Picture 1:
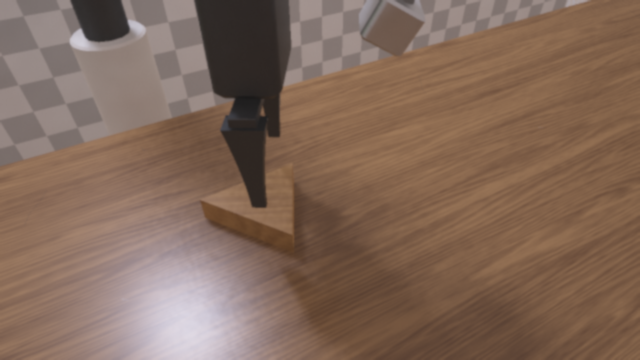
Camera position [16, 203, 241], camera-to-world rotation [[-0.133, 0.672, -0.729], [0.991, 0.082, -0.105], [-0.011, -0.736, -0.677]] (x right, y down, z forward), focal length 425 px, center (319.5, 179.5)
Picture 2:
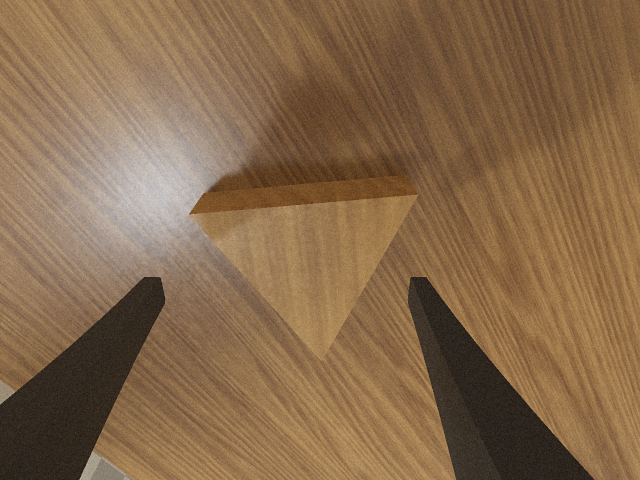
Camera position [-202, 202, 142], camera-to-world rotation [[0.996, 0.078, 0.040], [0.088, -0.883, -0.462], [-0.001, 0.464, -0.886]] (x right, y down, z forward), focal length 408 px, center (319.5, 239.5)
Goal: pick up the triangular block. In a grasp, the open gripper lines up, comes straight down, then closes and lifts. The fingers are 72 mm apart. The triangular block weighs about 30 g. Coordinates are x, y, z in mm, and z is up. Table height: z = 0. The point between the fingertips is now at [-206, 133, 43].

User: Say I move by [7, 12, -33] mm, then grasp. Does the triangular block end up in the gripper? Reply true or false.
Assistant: false
